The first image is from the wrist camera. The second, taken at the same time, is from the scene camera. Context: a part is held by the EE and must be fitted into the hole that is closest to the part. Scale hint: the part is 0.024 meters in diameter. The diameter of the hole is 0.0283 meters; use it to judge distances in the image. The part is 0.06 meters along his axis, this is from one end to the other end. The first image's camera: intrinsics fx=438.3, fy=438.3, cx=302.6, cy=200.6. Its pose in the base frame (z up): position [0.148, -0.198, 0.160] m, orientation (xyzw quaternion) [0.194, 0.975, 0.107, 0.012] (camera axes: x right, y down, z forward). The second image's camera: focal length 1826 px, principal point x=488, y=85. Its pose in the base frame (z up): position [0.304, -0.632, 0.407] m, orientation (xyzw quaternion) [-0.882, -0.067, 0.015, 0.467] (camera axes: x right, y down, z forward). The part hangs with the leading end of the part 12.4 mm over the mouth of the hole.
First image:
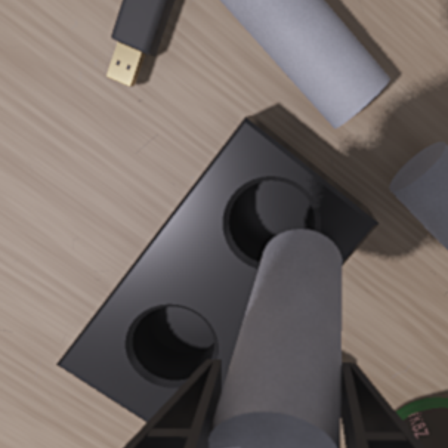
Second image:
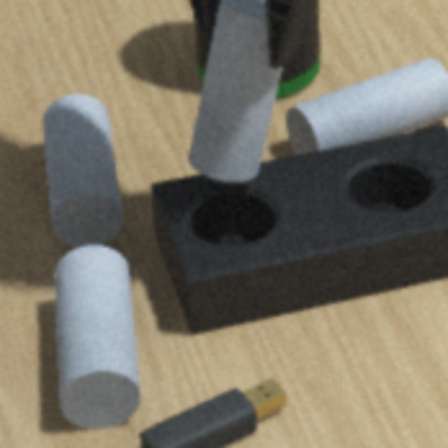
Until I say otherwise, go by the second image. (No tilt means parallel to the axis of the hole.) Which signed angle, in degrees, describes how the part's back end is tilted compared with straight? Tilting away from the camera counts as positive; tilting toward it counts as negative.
+7.6°
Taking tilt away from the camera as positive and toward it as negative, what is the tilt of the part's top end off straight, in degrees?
+7.6°
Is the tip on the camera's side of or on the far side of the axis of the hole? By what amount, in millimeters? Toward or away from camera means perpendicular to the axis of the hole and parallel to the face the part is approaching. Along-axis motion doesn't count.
12.9 mm to the far side
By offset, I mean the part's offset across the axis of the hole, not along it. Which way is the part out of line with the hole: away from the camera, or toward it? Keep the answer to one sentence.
It is out of line away from the camera.
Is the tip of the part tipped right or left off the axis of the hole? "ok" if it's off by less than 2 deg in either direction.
left
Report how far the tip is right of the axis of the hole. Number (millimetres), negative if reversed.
-2.1
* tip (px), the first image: x=302, y=263
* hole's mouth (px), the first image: x=271, y=224
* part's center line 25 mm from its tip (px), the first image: x=293, y=321
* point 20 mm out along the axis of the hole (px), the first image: x=268, y=244
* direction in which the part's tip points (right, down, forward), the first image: [0.09, -0.45, 0.89]
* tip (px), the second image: x=223, y=163
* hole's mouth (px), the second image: x=232, y=215
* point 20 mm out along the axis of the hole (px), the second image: x=230, y=167
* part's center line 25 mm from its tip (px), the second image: x=237, y=98
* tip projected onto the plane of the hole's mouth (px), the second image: x=225, y=192
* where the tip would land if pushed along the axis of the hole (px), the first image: x=301, y=250
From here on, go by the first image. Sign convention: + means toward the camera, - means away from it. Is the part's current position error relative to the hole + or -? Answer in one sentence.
The error is -.
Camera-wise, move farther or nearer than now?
Nearer
